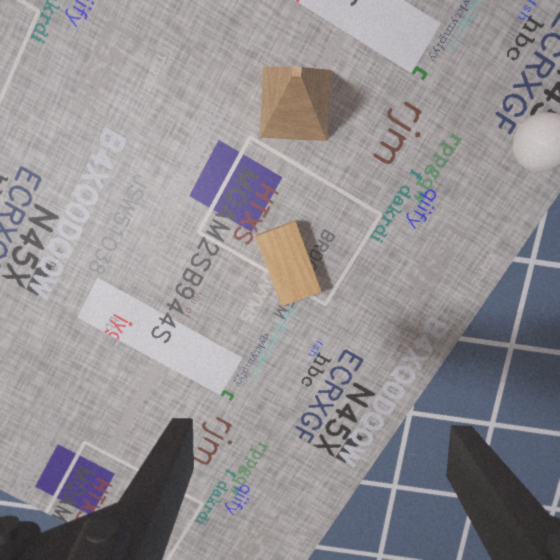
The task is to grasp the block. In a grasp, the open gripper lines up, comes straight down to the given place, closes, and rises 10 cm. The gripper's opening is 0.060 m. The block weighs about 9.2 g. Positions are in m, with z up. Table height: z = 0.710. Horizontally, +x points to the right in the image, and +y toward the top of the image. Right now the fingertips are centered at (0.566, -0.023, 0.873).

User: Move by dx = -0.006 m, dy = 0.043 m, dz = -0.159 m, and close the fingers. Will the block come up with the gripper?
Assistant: No

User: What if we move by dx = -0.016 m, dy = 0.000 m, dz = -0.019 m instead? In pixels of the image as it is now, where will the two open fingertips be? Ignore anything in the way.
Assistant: (149, 407) and (367, 413)

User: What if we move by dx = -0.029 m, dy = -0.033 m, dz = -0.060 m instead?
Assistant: (152, 438) and (312, 442)

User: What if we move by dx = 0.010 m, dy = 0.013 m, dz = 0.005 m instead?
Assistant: (229, 404) and (504, 411)

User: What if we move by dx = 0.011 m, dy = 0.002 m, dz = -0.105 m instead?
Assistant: (264, 317) and (397, 320)

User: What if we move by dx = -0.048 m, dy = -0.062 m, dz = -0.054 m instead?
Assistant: (100, 517) and (259, 522)

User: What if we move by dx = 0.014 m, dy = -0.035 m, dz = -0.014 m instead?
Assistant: (256, 534) and (473, 541)
